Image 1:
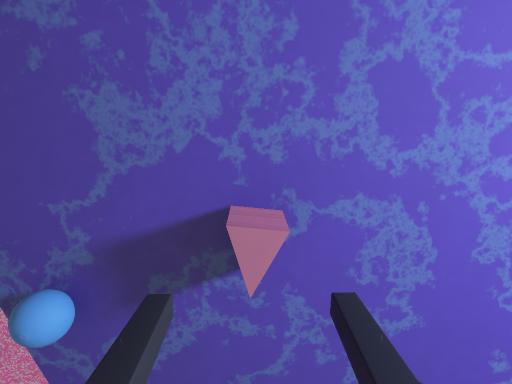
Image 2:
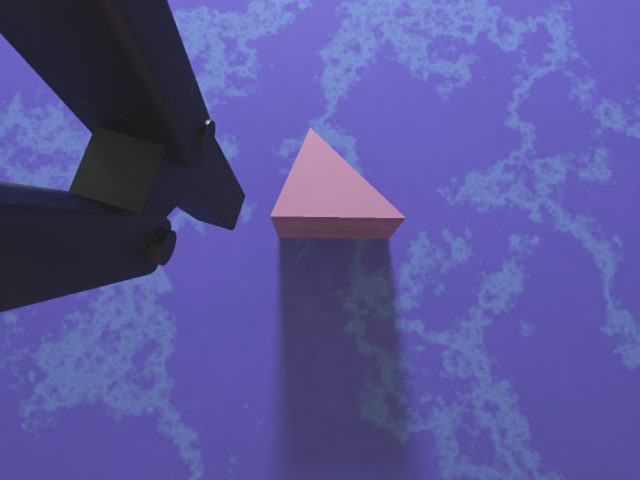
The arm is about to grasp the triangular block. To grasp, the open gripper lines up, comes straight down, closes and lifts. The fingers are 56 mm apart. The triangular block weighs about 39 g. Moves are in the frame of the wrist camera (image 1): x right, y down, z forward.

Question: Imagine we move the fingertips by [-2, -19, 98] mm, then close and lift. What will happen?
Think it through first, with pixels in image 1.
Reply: Open fingertips: [210, 222] and [291, 221]
Their height above the table: 22 mm
Way in: clear.
The fingers overlap it by 22 mm from their tips.
Width at the pads: 39 mm
Once gripped, the pads press on it head-on.
Weight: about 39 g
Center of mass: [254, 239], 14 mm horizontally from the middle of where it's gripped
The pads can hold that.
Answer: It's held firmly, and lifts cleanly.

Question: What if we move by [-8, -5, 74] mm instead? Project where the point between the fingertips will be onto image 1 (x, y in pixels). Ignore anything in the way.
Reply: [241, 248]

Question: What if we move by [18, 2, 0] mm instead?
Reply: [303, 309]
